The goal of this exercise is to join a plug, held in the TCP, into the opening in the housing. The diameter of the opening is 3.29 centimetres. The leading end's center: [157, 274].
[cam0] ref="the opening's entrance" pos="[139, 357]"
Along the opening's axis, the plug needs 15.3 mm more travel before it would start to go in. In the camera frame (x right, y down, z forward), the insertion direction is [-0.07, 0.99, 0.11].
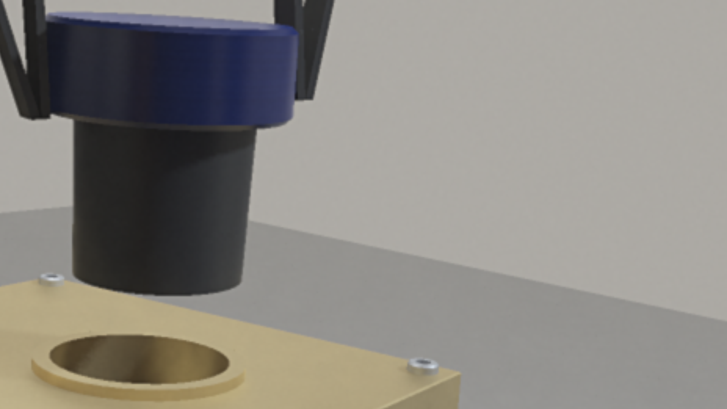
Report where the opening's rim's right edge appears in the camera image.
[229, 362]

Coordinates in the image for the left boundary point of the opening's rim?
[49, 353]

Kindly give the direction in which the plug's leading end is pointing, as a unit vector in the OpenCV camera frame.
[-0.06, 0.99, 0.13]

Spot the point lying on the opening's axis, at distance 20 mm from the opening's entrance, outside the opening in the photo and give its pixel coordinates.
[146, 249]

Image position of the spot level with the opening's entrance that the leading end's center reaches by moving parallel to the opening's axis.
[152, 357]

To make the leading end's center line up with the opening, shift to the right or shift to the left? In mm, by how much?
Left, 2 mm

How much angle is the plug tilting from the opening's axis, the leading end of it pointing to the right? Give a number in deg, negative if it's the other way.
0

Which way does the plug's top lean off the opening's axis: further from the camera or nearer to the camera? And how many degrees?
Nearer, 1°
